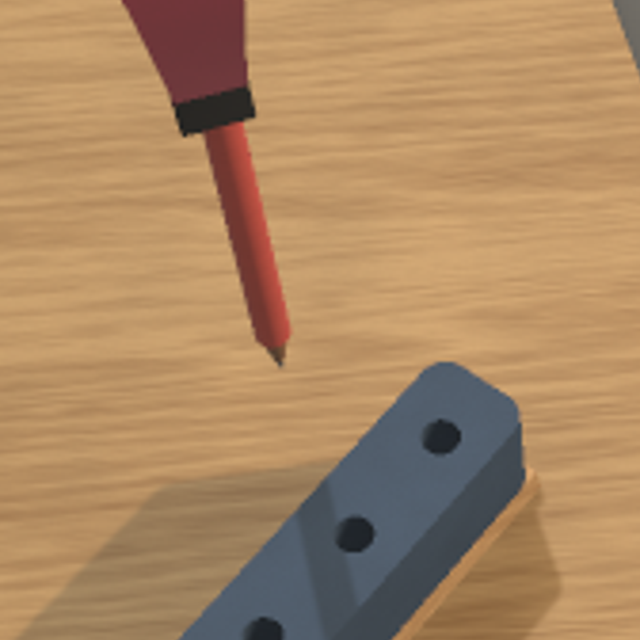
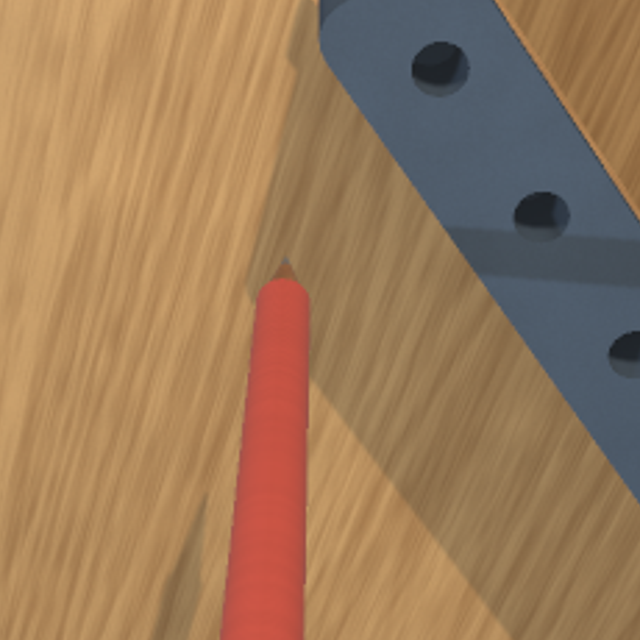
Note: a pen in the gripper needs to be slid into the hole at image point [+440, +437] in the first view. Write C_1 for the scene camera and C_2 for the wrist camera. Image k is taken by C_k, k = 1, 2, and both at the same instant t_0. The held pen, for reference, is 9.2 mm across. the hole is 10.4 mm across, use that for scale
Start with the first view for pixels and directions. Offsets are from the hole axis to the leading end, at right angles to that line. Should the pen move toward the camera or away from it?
toward
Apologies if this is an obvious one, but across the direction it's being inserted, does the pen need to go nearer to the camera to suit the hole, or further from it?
nearer
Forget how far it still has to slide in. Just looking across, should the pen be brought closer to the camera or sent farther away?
closer
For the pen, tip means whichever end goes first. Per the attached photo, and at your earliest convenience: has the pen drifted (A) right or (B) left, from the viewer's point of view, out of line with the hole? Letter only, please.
B
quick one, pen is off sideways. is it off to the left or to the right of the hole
to the left
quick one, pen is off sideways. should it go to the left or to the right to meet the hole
to the right
